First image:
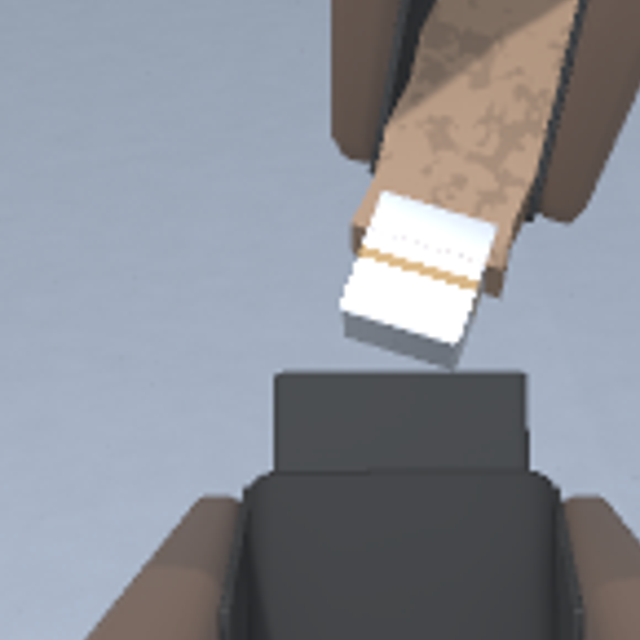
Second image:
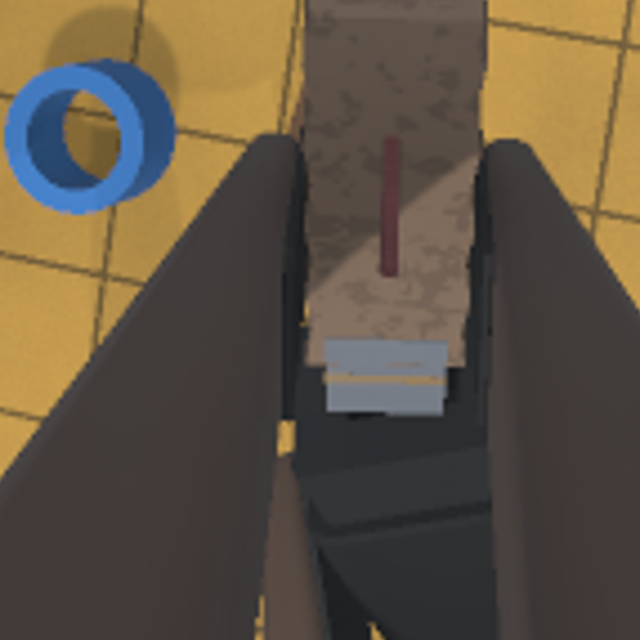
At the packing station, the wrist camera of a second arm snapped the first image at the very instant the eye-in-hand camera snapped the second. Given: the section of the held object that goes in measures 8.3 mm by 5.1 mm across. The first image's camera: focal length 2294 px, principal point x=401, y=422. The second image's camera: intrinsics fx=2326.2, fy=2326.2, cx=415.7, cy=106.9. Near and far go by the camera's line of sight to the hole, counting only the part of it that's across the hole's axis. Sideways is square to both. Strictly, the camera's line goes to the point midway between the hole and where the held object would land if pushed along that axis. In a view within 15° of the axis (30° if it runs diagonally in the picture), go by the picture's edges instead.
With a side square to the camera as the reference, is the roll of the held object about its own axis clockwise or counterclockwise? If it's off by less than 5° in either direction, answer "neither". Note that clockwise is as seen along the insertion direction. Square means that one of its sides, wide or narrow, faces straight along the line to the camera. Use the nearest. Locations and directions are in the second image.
neither

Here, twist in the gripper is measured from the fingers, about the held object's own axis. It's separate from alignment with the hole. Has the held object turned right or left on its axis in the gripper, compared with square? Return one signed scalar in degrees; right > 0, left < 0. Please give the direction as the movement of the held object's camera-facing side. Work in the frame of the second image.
0
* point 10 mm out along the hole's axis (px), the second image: x=358, y=305
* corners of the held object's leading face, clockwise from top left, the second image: x=331, y=354, x=440, y=357, x=440, y=414, x=328, y=411

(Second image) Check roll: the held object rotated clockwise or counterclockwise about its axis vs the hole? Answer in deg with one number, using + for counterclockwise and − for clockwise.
-1
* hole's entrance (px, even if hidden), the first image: x=398, y=406
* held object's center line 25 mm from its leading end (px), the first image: x=508, y=29
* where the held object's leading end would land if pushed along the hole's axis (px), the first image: x=398, y=392
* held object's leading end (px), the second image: x=385, y=384
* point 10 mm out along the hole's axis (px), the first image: x=397, y=270

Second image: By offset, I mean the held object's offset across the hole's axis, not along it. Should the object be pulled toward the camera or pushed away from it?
pushed

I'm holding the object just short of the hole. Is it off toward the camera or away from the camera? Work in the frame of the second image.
It's off toward the camera.
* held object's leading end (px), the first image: x=398, y=340
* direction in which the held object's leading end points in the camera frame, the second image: [-0.03, 0.65, 0.76]
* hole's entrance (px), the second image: x=401, y=380

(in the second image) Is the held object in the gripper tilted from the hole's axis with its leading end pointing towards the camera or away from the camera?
away

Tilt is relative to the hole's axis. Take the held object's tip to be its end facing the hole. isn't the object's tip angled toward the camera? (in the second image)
no
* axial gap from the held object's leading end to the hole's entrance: 4 mm
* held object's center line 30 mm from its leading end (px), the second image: x=392, y=113

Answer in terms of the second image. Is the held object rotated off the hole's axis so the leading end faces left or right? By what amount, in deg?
left, 17°

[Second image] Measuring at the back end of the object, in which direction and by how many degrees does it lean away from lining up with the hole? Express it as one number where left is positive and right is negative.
-17°
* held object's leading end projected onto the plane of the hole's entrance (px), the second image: x=401, y=411
